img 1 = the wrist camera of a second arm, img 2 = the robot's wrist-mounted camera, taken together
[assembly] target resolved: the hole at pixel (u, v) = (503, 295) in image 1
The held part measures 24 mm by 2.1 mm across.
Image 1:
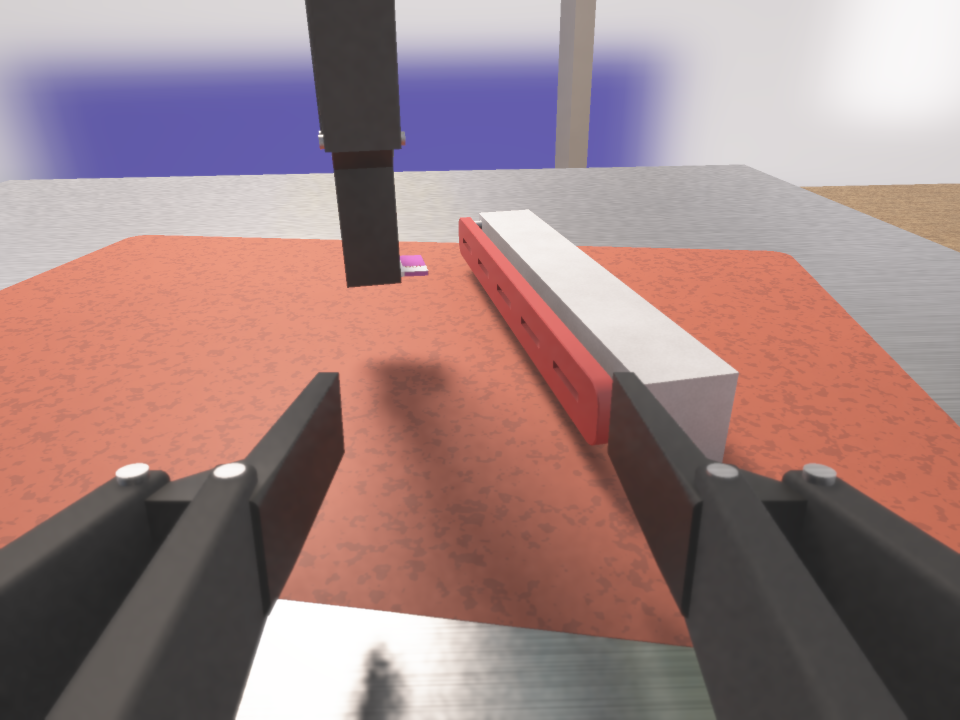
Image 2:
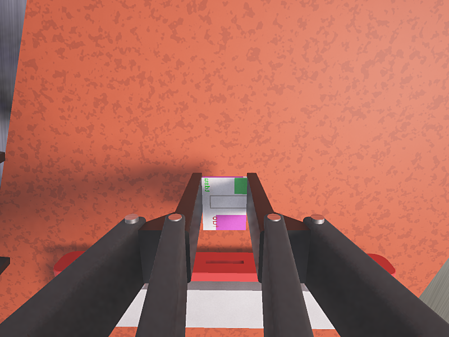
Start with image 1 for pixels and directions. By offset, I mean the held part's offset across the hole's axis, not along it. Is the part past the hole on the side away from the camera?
No

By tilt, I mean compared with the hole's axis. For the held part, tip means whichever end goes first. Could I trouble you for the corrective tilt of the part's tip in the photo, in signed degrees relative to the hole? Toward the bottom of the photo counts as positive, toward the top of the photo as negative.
-2°

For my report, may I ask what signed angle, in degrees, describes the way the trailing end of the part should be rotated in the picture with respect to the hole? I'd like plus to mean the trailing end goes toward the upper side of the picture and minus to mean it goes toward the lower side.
-2°

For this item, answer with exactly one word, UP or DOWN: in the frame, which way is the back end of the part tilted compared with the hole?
UP

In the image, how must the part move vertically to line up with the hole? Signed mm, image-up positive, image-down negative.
-16.4 mm

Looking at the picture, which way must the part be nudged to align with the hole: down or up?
Down

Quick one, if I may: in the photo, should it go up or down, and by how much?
Down, 16.4 mm
